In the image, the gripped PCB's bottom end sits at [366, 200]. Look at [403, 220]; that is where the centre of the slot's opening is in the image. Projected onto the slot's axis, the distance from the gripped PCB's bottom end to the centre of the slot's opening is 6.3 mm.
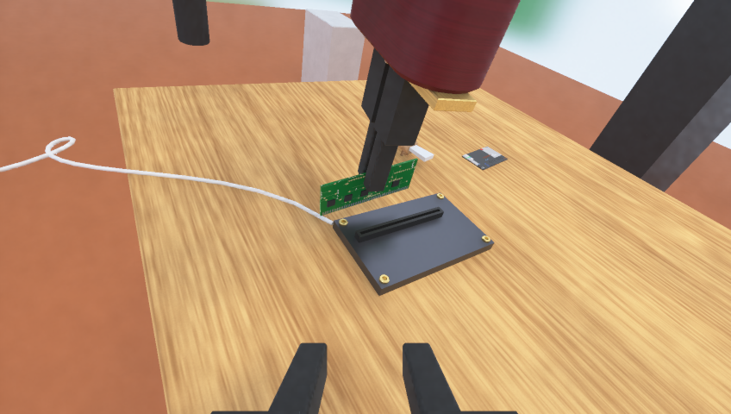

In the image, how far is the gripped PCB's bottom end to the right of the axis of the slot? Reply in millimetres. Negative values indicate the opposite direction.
-33
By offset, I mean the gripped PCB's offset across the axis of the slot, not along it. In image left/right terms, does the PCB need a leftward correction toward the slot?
No
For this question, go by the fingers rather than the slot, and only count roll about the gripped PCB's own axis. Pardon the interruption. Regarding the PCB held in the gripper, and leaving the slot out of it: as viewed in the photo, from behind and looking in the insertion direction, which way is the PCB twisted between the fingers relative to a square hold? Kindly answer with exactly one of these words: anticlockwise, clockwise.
anticlockwise
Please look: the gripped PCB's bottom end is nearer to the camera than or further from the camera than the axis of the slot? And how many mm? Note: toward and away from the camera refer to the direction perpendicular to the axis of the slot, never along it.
further, 3 mm
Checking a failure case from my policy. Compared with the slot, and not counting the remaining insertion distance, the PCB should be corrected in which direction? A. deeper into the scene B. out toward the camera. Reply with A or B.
B
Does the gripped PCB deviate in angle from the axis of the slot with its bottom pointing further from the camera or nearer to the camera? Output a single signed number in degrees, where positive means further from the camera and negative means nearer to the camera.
12.5
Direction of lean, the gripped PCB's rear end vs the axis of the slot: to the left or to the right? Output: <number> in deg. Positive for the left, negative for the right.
0.7
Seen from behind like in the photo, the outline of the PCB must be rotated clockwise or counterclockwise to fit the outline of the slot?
counterclockwise
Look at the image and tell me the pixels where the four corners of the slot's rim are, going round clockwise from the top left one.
[360, 231], [437, 209], [439, 211], [362, 234]
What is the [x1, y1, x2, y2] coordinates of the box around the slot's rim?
[360, 209, 439, 234]
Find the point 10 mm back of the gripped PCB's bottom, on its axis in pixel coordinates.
[367, 192]
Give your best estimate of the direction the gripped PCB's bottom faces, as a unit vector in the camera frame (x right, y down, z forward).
[-0.12, 0.61, 0.78]
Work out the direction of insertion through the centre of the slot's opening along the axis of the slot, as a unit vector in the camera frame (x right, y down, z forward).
[-0.18, 0.75, 0.63]
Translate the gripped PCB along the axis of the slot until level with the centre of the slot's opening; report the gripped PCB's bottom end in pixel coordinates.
[364, 206]
